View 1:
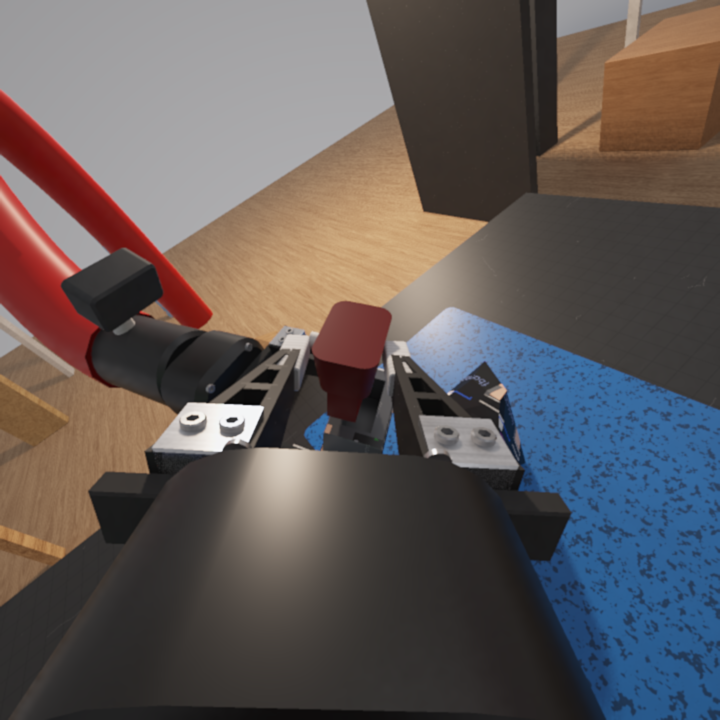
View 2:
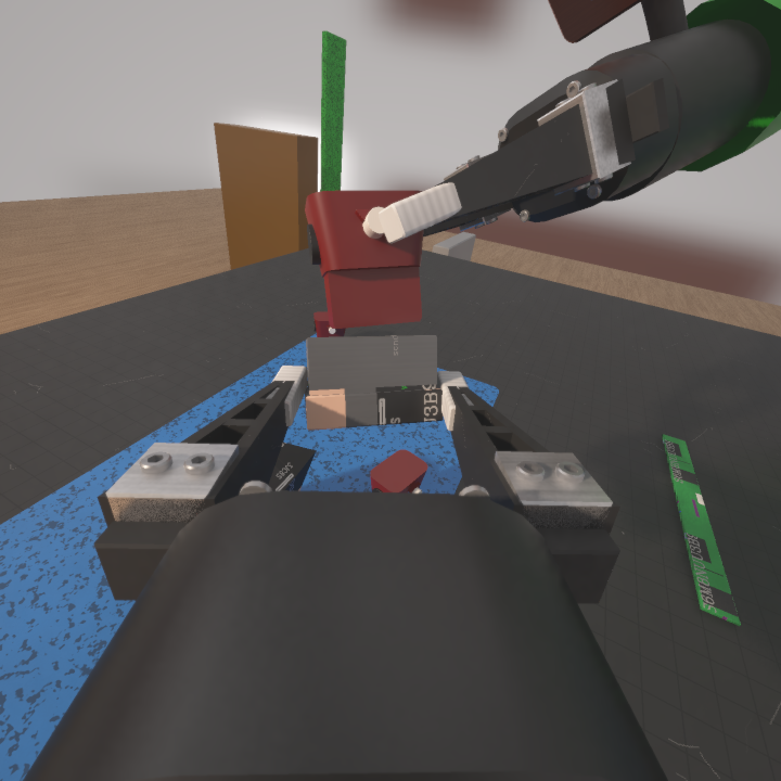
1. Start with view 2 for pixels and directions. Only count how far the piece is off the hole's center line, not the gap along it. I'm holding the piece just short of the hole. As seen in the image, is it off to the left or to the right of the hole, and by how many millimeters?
To the right, 3 mm
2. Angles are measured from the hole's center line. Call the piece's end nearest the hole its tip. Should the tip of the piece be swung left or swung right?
It should be swung left.
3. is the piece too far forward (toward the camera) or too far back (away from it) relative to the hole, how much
too far forward, 7 mm
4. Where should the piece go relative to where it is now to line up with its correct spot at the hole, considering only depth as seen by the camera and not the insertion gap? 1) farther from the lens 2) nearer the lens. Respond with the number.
1
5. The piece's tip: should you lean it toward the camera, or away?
toward
